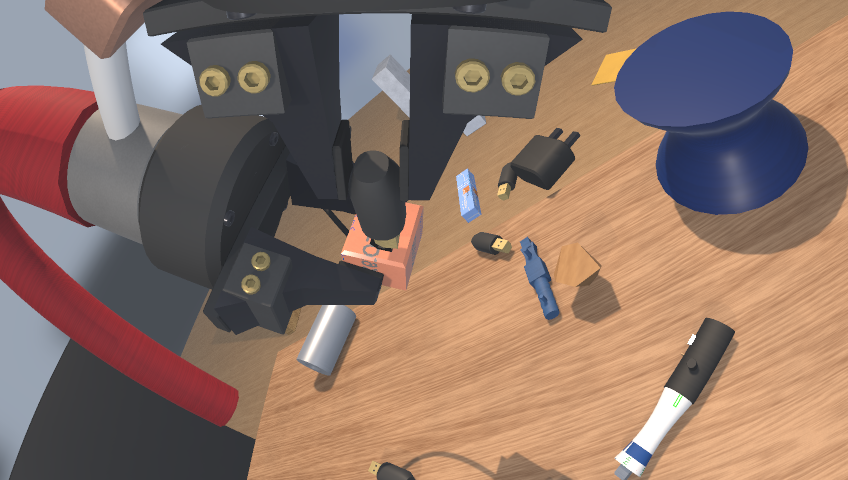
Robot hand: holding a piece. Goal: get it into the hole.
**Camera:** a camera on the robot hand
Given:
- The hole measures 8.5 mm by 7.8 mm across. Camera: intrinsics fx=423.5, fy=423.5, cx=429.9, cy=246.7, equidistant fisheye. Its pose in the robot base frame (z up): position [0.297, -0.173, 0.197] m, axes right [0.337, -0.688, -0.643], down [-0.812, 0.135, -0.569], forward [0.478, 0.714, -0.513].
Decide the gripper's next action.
Swing the piece's back end 3.9° to the right and 4.8° away from the viewer, pivoting on its tip. Roll it 6.9° clockwise, as seen from its back end. Shift the piece 1.5 mm to the left and 1.7 mm away from the viewer. Then slide it straight in.

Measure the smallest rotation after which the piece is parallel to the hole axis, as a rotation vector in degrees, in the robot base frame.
[1, 4, 4]

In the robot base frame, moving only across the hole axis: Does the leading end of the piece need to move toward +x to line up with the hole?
Yes

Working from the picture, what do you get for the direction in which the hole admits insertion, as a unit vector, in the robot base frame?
[0.00, 0.71, -0.70]

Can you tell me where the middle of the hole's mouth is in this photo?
x=383, y=238

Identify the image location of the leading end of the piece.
x=388, y=236

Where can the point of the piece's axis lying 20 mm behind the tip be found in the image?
x=380, y=204

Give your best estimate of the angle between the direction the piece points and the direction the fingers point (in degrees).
19.6

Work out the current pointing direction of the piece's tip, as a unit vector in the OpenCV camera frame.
[0.02, 0.41, 0.91]

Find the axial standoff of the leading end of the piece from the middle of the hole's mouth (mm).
3.7

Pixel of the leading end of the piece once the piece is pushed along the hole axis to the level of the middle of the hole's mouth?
x=388, y=242

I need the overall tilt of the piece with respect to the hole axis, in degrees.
6.1
